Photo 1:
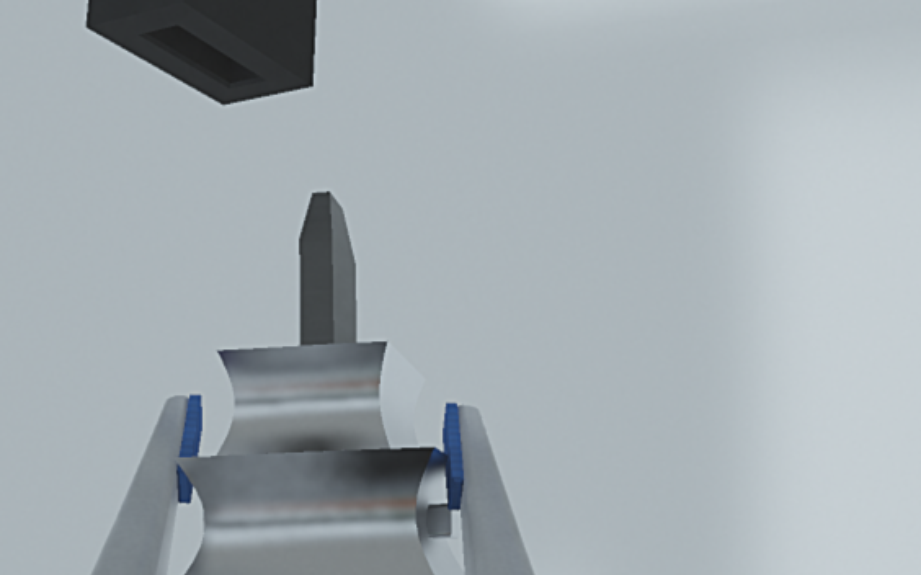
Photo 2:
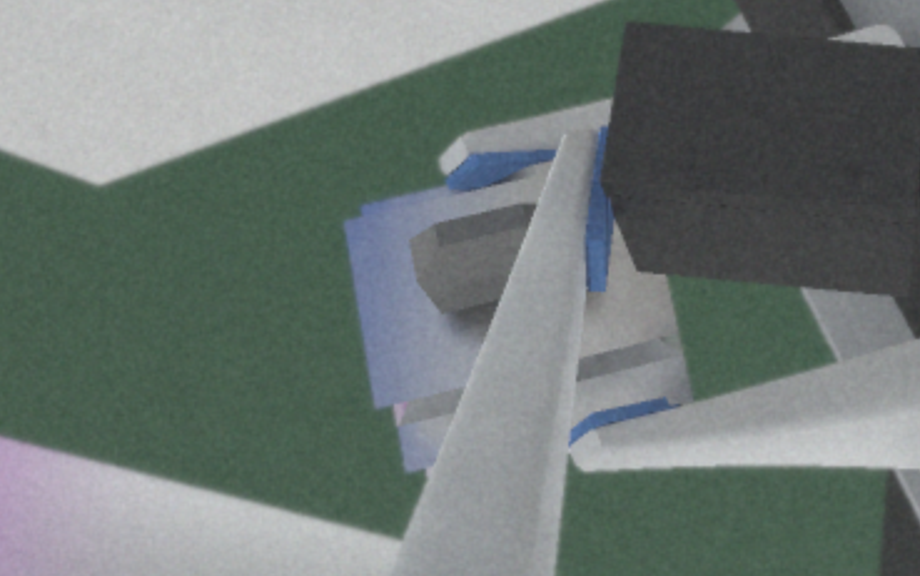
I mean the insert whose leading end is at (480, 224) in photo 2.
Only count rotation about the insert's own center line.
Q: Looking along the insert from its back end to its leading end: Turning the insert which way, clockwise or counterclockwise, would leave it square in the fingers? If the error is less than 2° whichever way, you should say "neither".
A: Clockwise
